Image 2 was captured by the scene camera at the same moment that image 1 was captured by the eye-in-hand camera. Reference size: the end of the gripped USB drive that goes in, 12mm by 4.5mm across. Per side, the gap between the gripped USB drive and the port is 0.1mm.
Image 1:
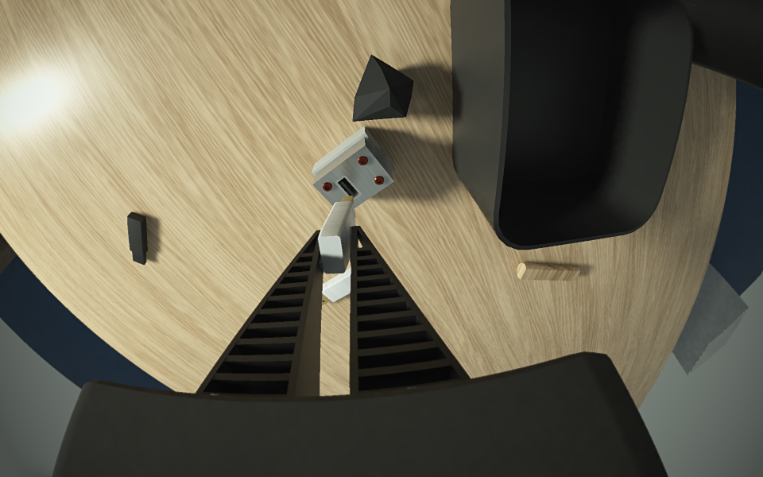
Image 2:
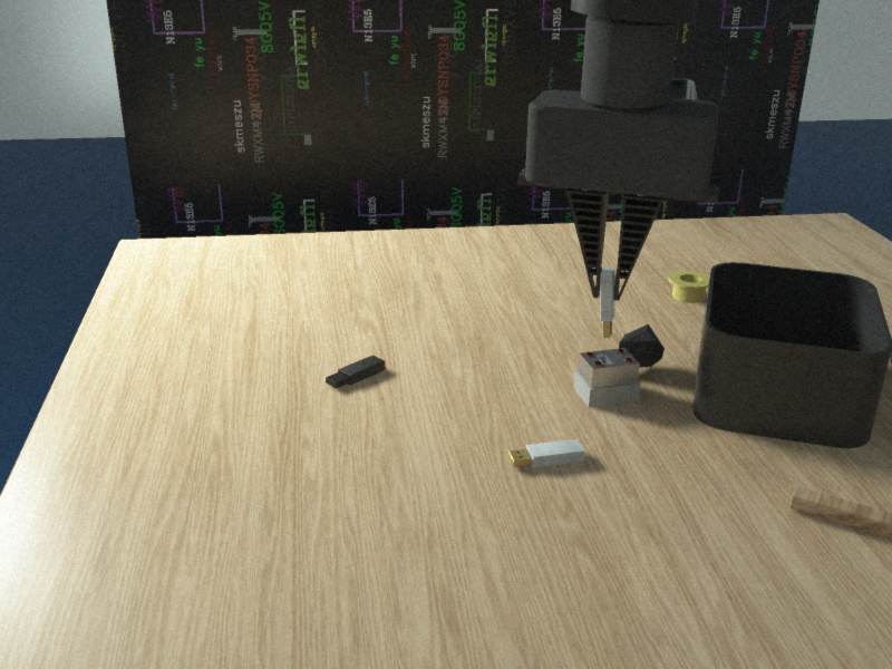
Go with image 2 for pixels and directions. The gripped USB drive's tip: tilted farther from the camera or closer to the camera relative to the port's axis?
closer
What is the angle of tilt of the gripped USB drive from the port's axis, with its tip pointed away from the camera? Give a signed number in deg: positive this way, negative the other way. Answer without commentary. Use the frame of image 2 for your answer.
-10
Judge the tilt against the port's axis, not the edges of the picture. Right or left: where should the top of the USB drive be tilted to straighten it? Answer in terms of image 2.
right
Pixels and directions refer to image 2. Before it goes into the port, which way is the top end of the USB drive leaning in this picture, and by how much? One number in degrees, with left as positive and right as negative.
5°
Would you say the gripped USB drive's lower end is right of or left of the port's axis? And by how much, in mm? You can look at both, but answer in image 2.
right, 0.6 mm
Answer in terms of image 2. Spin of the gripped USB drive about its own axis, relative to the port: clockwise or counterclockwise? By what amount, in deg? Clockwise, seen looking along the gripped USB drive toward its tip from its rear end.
clockwise, 32°
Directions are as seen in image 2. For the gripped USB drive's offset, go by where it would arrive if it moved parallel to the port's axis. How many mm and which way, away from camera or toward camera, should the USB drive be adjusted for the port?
1.2 mm away from the camera.
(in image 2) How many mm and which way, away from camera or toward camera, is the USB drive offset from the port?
1.2 mm toward the camera.
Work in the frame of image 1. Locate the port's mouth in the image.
(348, 188)
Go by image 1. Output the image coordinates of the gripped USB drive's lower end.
(349, 208)
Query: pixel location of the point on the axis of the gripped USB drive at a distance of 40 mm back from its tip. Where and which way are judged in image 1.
(334, 248)
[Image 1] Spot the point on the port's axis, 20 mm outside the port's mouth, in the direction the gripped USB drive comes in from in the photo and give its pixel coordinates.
(347, 207)
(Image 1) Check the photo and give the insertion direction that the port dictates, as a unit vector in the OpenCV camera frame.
[-0.10, -0.58, 0.81]
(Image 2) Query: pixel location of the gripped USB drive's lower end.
(607, 335)
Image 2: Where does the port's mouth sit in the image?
(604, 359)
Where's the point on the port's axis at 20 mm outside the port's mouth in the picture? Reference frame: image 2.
(607, 333)
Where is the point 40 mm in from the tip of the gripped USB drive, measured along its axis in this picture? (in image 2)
(607, 277)
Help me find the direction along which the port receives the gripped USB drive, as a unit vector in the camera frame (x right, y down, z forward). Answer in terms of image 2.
[-0.01, 0.90, 0.44]
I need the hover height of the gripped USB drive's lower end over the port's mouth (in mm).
18.5 mm
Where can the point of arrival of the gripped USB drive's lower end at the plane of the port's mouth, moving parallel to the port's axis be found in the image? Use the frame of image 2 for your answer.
(605, 360)
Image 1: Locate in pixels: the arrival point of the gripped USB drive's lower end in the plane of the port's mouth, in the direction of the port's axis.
(350, 190)
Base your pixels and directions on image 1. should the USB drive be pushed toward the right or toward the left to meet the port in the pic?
toward the left
